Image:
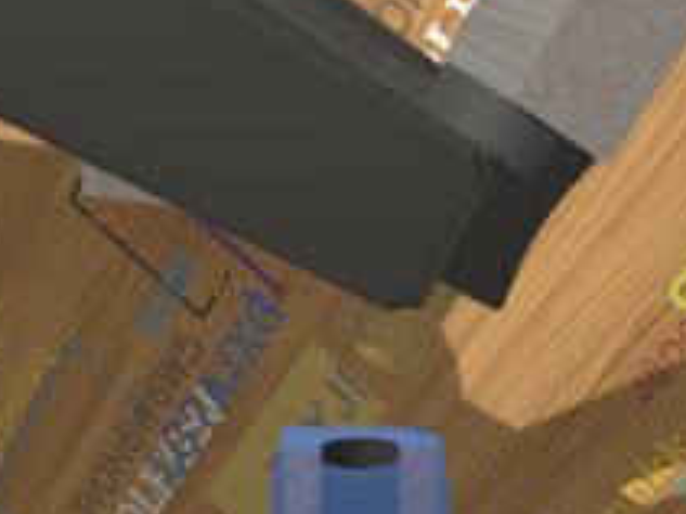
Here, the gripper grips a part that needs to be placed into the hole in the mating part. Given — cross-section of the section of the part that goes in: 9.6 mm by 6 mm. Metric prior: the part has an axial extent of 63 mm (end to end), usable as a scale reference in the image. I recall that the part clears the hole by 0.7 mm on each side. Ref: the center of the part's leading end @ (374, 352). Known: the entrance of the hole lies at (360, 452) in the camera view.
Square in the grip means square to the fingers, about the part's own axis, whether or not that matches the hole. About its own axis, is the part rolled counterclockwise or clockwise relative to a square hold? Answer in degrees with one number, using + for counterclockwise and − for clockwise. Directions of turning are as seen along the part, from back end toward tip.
+28
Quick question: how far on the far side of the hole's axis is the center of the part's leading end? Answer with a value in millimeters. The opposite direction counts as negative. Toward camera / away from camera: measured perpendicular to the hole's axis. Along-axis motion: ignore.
-0.6
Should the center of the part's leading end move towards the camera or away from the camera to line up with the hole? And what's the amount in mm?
away, 0.6 mm
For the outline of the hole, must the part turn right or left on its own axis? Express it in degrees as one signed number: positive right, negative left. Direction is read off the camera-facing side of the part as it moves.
-17
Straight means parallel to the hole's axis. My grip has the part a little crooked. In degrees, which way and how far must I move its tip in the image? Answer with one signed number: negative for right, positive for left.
-31°
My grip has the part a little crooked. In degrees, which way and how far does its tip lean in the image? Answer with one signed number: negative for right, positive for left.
31°
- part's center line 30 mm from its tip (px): (570, 26)
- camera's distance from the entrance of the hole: 11.2 cm
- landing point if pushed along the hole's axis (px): (374, 453)
